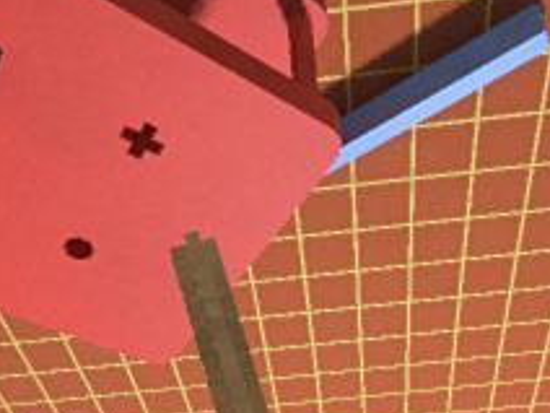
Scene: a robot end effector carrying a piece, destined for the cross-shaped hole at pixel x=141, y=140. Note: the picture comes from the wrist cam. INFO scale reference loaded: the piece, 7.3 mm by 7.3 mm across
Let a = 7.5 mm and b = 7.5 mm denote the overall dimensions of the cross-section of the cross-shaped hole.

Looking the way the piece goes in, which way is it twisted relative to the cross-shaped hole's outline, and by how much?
Counterclockwise, 35°
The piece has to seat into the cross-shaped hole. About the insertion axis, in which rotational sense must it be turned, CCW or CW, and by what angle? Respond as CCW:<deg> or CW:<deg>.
CW:35
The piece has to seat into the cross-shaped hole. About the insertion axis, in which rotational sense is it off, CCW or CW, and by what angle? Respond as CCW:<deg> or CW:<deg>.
CCW:35
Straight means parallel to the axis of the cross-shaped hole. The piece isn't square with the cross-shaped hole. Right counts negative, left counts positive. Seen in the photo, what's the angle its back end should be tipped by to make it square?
14°
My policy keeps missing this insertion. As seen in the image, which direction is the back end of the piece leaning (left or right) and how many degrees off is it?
Right, 14 degrees
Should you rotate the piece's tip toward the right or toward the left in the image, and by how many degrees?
Toward the right, 14°
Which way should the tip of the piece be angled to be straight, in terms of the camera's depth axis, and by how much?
Away from the camera, 7°
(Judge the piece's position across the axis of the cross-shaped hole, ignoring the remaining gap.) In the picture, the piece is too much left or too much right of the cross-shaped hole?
Too much right
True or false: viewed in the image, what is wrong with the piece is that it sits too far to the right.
True
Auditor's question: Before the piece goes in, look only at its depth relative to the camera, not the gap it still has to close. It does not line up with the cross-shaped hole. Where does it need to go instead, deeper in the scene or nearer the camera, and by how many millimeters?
Deeper in the scene, 9 mm
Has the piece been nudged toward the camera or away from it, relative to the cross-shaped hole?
Toward it
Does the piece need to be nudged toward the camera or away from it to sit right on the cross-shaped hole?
Away from it
